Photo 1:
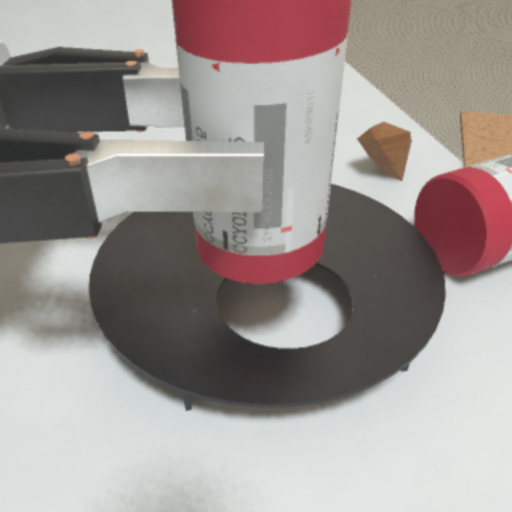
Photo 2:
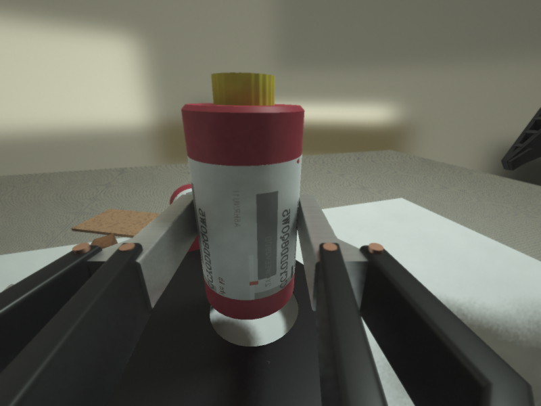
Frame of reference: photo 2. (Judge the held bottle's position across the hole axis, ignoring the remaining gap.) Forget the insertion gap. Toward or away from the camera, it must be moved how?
Away from the camera
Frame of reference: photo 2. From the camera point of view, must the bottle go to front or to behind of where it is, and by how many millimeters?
To behind, 12.5 mm
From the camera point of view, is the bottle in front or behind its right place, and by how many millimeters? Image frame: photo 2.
In front, 12.5 mm
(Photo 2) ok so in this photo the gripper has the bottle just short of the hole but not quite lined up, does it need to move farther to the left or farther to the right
farther to the right
